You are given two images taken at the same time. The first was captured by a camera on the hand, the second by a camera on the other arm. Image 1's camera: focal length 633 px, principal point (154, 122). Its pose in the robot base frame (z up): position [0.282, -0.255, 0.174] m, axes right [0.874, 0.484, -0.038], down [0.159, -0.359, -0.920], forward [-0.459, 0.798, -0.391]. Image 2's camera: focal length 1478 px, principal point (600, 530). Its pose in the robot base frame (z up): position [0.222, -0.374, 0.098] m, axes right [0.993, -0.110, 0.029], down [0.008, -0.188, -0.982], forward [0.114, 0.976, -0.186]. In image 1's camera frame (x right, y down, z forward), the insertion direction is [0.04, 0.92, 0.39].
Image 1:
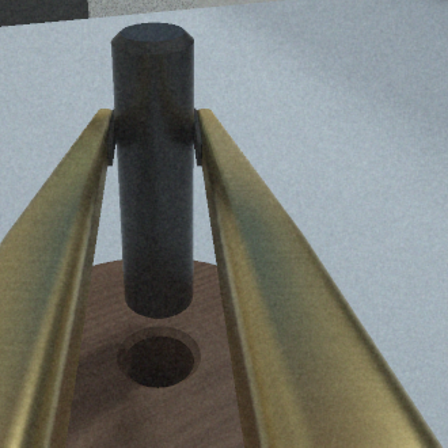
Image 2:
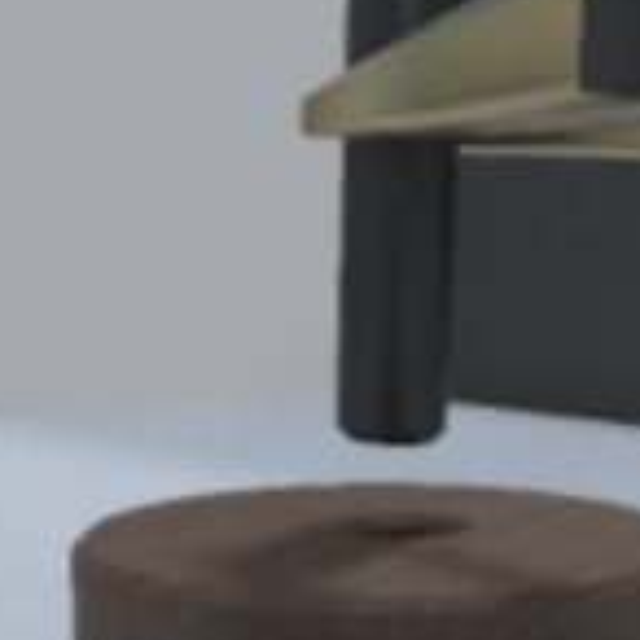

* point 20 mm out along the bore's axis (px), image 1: (155, 291)
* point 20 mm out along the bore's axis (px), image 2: (405, 396)
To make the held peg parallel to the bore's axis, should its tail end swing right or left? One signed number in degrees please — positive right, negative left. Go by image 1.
-1
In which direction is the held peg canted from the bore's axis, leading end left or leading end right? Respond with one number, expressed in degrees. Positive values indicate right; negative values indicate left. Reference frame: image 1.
-1
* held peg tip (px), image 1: (158, 300)
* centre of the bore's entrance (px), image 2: (405, 525)
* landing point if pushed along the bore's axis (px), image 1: (160, 338)
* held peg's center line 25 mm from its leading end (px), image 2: (396, 279)
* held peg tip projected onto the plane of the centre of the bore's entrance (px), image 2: (390, 518)
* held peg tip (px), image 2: (390, 439)
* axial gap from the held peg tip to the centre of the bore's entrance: 12.6 mm
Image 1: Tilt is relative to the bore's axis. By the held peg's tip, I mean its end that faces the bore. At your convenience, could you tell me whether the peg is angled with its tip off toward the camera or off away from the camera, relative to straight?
Away
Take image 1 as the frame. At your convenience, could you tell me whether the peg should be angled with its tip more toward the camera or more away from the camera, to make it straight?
Toward
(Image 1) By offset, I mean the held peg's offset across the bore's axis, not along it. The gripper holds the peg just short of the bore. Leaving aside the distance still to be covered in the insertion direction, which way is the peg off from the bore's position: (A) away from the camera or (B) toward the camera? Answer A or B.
A
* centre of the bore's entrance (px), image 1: (158, 355)
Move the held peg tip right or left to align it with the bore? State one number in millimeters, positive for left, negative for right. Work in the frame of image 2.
-2.3
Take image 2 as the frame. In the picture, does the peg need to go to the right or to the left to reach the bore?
It needs to go to the right.
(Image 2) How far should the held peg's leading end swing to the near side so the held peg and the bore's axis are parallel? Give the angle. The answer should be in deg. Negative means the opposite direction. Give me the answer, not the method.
1
